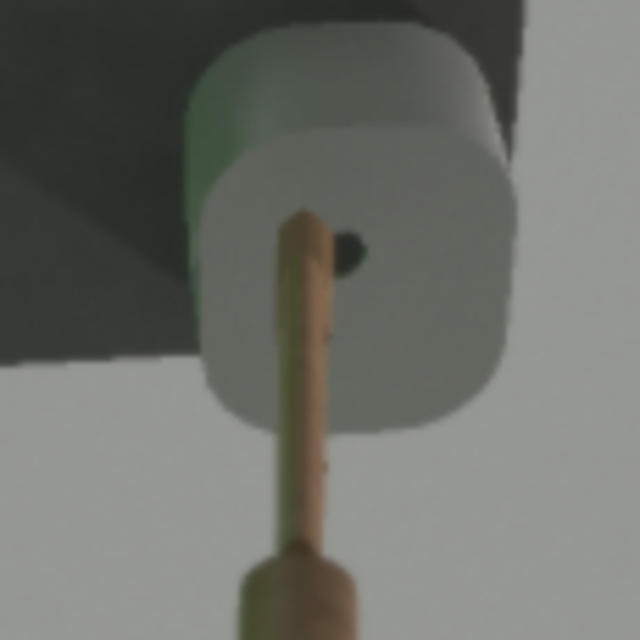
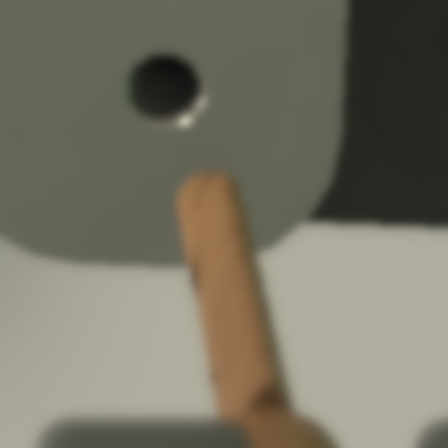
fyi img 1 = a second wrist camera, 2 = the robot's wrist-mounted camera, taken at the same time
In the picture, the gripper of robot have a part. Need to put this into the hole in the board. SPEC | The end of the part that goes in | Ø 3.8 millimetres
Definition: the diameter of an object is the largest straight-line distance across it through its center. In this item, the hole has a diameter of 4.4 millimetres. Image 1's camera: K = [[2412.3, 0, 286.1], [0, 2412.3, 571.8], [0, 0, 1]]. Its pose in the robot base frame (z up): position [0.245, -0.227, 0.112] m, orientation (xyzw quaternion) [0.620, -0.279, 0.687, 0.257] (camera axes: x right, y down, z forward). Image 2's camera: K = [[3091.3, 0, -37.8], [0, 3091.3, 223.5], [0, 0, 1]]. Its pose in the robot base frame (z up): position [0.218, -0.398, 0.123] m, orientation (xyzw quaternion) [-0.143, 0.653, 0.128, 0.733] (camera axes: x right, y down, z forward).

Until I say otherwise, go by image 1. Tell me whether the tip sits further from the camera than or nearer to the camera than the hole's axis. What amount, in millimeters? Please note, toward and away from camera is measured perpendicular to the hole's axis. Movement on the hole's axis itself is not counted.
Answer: 6 mm nearer

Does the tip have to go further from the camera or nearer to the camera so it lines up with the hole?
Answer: Further

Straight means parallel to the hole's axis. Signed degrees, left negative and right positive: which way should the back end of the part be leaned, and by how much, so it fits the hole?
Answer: +7°

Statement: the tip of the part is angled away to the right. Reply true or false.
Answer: true
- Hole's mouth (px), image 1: (336, 254)
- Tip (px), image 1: (304, 220)
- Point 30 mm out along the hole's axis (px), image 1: (388, 528)
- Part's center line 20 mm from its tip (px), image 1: (301, 401)
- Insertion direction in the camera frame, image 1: [-0.10, -0.70, 0.71]
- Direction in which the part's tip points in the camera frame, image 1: [0.01, -0.71, 0.70]
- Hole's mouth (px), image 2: (165, 90)
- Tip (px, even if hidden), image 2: (208, 191)
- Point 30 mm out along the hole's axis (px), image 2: (132, 291)
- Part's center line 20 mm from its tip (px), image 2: (236, 327)
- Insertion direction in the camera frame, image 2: [0.11, -0.37, 0.92]
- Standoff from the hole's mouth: 3 mm
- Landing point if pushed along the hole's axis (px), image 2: (210, 175)
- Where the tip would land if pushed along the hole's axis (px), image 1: (300, 199)

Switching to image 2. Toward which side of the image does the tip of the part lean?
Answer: Left
